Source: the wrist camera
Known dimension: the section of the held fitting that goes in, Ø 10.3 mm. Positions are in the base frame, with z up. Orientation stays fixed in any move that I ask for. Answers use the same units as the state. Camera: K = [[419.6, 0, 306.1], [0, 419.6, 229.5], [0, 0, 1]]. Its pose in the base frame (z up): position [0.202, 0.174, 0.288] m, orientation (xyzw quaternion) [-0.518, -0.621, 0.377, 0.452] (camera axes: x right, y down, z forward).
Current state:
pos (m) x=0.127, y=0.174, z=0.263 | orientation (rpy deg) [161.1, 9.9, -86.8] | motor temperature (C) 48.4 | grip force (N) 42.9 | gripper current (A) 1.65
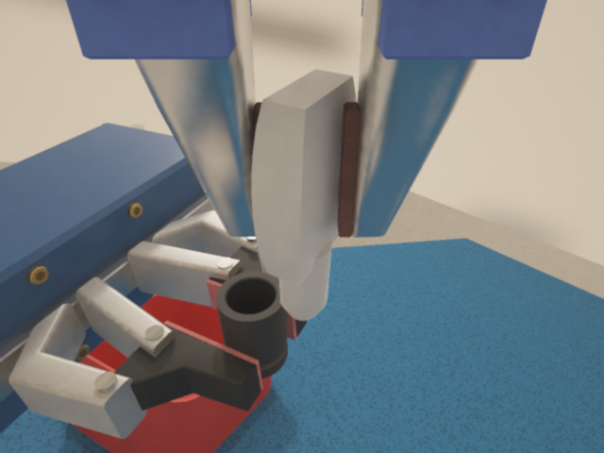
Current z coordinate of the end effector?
0.263
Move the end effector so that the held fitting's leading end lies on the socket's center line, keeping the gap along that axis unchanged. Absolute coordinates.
x=0.121, y=0.161, z=0.263
